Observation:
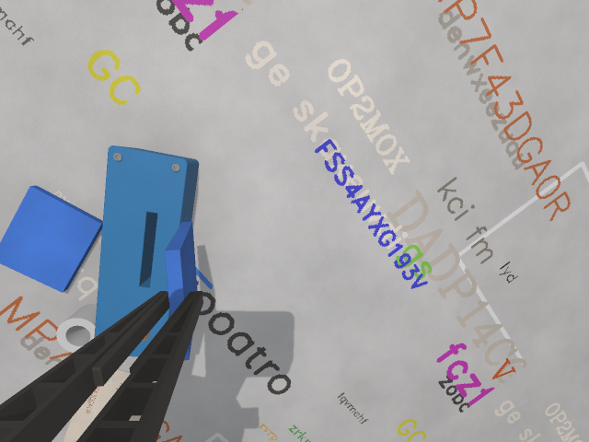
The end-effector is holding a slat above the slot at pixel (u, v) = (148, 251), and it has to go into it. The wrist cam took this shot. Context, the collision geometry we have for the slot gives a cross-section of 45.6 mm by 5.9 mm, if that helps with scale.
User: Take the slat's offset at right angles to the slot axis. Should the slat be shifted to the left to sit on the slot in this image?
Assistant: Yes
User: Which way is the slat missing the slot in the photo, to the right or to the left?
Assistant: It's missing it to the right.
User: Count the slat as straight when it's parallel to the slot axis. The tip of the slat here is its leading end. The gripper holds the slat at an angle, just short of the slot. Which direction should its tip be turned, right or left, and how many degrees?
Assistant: Right, 8 degrees
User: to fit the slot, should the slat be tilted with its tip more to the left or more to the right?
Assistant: right
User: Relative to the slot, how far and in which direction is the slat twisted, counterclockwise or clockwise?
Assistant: It's twisted 11° counterclockwise.
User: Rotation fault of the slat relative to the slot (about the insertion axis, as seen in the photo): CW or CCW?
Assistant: CCW
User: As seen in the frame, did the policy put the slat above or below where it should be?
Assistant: Below
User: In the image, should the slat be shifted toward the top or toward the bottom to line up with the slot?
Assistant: Toward the top
